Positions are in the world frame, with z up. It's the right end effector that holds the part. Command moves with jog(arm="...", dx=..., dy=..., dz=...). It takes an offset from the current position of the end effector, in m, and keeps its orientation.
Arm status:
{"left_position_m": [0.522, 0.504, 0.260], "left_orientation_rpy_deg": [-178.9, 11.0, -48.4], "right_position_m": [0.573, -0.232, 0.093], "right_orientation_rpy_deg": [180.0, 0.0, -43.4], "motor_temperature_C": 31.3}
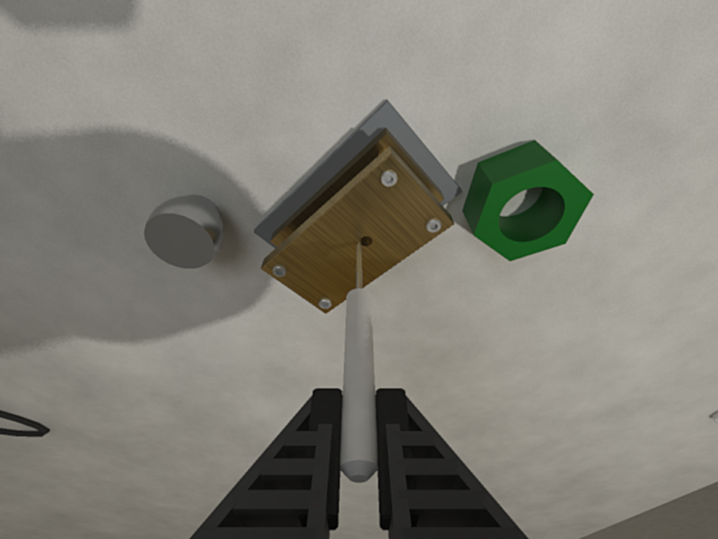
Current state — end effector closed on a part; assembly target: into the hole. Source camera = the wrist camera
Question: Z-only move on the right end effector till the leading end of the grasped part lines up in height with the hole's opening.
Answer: jog(arm="right", dx=0.000, dy=0.000, dz=0.000)
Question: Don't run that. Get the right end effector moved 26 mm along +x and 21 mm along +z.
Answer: jog(arm="right", dx=0.026, dy=0.000, dz=0.021)
